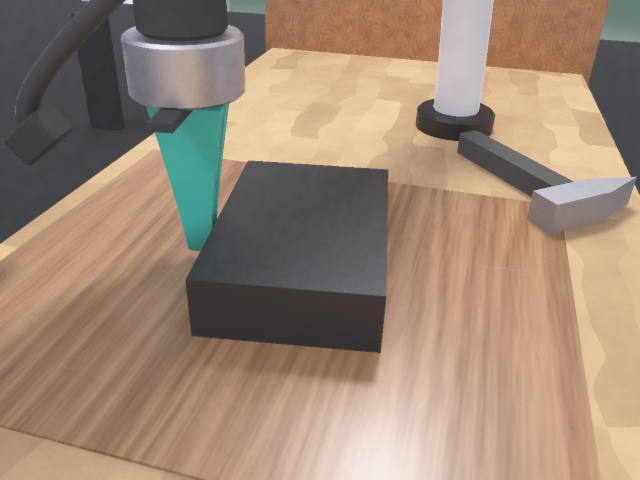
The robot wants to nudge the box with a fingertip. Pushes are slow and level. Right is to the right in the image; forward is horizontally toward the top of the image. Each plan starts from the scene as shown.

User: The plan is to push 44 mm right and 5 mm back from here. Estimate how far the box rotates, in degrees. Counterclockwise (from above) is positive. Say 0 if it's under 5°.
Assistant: 0

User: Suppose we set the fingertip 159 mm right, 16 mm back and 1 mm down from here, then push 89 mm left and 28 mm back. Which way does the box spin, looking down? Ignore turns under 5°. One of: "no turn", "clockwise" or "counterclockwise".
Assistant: clockwise

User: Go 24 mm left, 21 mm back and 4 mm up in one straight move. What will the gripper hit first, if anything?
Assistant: Nothing

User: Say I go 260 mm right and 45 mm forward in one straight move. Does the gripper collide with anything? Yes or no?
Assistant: Yes

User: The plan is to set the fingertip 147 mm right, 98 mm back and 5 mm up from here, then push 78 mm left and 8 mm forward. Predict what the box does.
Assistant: It slides, and turns clockwise by about 25° (seen from above).

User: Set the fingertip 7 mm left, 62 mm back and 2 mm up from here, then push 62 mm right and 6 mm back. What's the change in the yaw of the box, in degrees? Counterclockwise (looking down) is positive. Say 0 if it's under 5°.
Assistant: 23

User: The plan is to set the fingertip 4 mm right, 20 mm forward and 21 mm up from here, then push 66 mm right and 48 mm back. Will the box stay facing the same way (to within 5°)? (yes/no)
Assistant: no

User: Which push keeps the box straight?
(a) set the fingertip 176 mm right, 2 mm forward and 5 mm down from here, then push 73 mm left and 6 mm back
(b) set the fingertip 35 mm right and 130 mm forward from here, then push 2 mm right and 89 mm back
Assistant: (a)

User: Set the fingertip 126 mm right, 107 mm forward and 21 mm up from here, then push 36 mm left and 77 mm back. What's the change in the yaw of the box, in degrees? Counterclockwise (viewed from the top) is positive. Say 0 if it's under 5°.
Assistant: 0

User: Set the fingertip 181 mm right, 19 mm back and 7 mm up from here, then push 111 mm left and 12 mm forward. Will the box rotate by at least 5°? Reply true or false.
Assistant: false

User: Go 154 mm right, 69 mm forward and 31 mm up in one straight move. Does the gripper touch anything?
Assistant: Yes.

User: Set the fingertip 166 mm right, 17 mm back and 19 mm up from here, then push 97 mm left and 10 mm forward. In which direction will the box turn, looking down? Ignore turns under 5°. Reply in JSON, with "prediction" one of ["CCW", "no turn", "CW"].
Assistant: {"prediction": "no turn"}

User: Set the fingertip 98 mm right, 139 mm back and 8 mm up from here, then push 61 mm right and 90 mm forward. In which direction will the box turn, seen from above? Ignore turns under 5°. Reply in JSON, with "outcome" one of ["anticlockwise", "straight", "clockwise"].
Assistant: {"outcome": "anticlockwise"}
